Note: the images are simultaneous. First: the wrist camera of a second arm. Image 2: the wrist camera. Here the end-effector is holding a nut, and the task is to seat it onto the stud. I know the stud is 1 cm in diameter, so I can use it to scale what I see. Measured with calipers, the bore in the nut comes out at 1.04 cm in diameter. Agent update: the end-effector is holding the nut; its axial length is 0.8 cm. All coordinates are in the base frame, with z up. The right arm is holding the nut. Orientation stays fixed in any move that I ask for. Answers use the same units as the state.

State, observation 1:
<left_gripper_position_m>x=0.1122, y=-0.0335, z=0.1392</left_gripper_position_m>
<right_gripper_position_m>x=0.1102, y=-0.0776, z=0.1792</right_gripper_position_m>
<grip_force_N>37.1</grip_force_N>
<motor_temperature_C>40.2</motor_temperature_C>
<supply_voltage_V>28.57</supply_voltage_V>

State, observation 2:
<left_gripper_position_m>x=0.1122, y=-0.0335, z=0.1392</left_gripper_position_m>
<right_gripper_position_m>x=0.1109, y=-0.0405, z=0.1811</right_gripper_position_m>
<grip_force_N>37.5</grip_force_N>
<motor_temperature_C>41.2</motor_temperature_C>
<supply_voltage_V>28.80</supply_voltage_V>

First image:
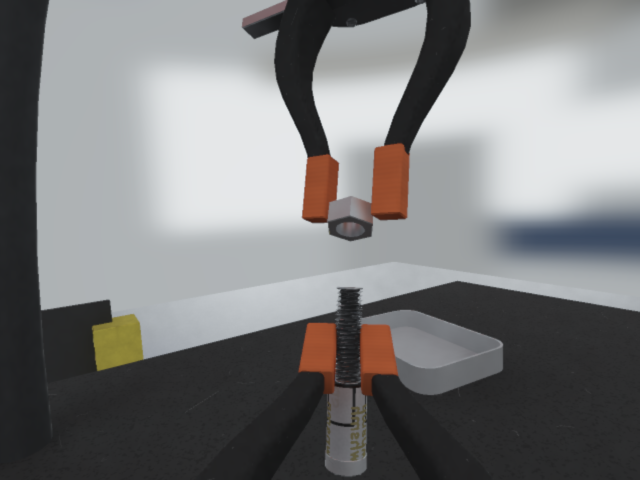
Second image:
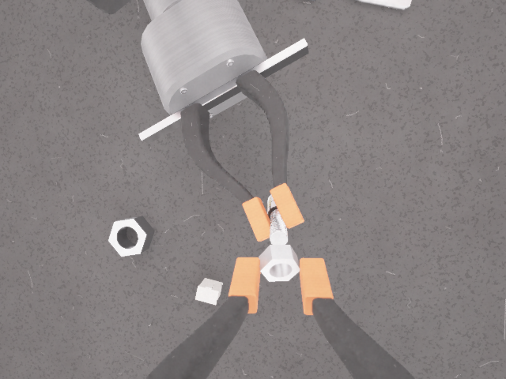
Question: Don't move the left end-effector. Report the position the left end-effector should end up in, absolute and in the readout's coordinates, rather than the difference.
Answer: x=0.1122, y=-0.0335, z=0.1392
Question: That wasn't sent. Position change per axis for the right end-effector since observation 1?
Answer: x=0.0007, y=0.0371, z=0.0019
